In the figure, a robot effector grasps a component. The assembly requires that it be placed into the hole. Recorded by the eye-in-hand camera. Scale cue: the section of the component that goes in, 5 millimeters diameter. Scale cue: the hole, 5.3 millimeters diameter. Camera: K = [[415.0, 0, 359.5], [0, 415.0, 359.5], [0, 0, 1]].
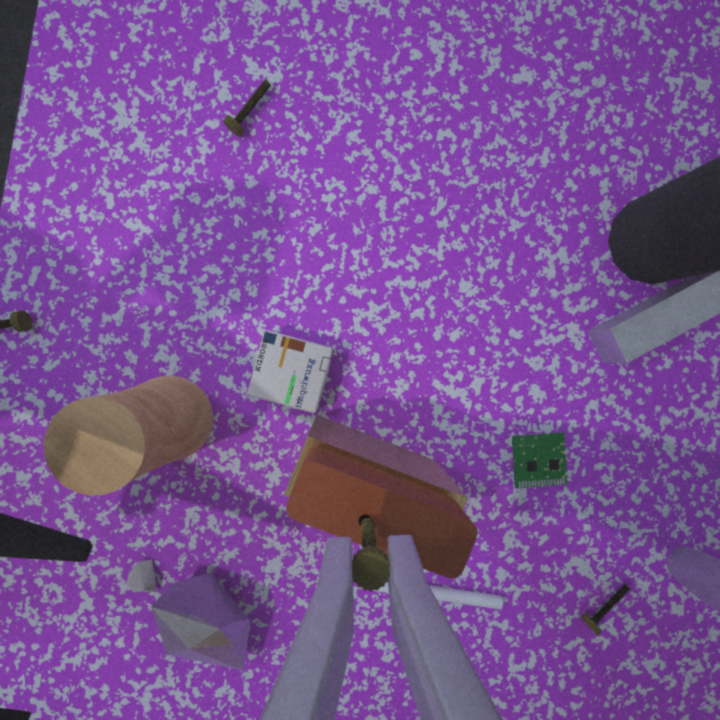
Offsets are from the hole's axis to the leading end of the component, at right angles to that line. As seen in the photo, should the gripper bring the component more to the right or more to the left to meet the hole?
It should bring it more to the left.
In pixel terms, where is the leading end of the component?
[367, 524]
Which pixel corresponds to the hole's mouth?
[365, 521]
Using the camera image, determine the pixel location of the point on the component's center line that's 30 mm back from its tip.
[370, 563]
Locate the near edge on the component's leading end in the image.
[367, 517]
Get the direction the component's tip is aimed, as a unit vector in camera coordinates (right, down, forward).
[-0.01, -0.02, 1.00]
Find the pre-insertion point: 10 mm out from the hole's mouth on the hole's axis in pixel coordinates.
[366, 532]
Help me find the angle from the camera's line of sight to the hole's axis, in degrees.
22°
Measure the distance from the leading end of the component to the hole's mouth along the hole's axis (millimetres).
1 mm
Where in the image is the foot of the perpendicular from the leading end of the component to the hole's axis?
[365, 522]
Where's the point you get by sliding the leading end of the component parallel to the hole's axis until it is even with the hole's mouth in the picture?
[367, 522]
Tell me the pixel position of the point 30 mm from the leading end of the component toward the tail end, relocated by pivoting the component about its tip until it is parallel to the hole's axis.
[373, 563]
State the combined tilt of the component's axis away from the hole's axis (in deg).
2°
